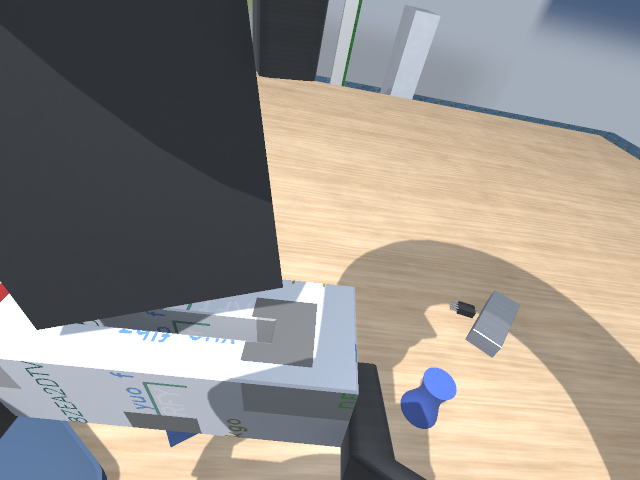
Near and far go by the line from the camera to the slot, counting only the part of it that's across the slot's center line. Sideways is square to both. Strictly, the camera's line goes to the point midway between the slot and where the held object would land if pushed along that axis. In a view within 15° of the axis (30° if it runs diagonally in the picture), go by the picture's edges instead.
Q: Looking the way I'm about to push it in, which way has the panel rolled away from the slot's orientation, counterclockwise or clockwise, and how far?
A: Counterclockwise, 16°.

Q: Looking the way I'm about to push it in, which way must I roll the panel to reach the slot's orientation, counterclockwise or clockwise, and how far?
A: Clockwise, 16°.

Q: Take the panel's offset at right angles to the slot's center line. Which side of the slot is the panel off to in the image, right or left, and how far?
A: Right, 2 mm

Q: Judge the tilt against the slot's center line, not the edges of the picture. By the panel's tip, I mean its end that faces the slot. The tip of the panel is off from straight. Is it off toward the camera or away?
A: toward

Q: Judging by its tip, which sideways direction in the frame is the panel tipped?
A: Right
